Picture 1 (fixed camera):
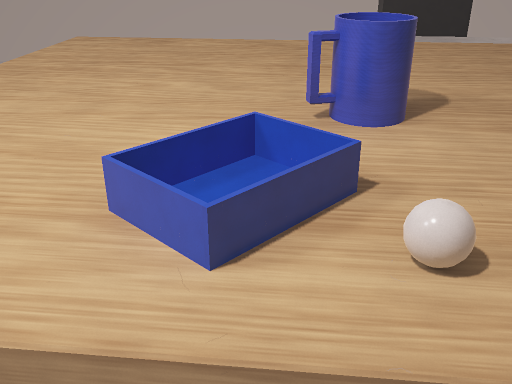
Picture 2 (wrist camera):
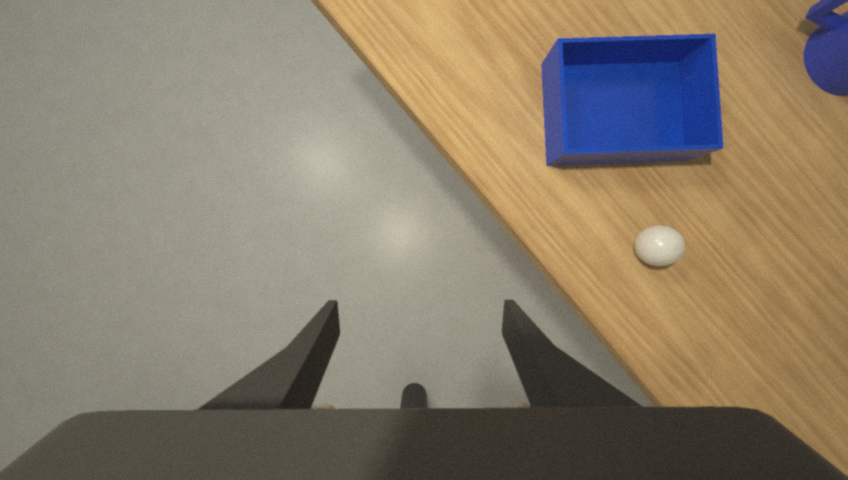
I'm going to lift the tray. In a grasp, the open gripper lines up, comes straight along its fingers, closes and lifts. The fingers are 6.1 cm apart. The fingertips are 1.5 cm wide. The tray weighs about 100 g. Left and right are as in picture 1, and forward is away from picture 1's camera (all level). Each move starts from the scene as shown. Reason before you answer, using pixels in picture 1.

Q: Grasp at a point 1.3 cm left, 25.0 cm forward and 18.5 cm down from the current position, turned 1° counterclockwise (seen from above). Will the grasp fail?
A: Open fingertips: [140, 201] and [212, 175]
Their height above the table: 1.2 cm
Way in: a finger hits the tray at [144, 173].
Answer: Yes.

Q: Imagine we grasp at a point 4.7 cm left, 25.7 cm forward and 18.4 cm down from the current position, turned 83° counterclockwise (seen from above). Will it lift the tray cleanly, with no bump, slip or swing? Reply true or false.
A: Open fingertips: [114, 168] and [150, 197]
Their height above the table: 1.4 cm
Way in: clear.
The fingers overlap it by 3.0 cm from their tips.
Width at the pads: 0.7 cm
Once gripped, the pads press on it head-on.
Weight: about 100 g
Center of mass: [237, 183]
The pads can hold that.
Answer: true

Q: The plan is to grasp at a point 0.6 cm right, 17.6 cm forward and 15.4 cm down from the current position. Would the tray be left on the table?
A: Open fingertips: [141, 211] and [233, 177]
Their height above the table: 4.3 cm
Way in: clear.
Between the pads: nothing. They close 0.2 cm short of it.
Answer: Yes.

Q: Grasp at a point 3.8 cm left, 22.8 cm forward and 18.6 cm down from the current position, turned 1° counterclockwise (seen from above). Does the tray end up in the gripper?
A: Open fingertips: [92, 219] and [173, 189]
Their height above the table: 1.1 cm
Way in: clear.
The fingers overlap it by 3.2 cm from their tips.
Width at the pads: 0.3 cm
Once gripped, the pads press on it head-on.
Weight: about 100 g
Center of mass: [237, 183]
The pads can hold that.
Answer: Yes.
